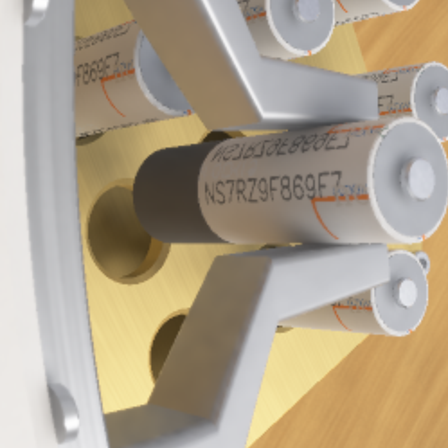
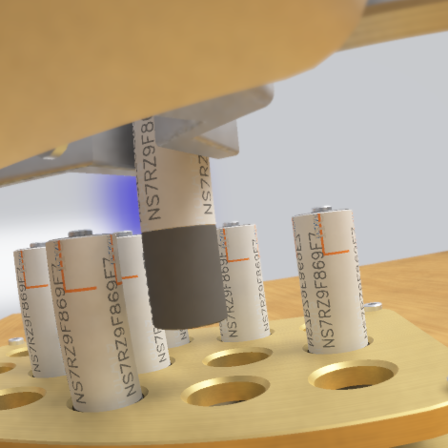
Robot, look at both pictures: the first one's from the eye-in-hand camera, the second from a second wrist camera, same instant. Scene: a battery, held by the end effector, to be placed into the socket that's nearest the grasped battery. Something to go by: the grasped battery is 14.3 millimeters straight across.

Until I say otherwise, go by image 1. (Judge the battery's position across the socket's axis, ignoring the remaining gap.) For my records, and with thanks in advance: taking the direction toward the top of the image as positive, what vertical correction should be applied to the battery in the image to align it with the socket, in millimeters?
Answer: -5 mm

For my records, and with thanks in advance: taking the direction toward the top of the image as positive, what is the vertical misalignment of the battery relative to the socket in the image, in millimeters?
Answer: +5 mm

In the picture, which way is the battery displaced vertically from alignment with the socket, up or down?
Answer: Up
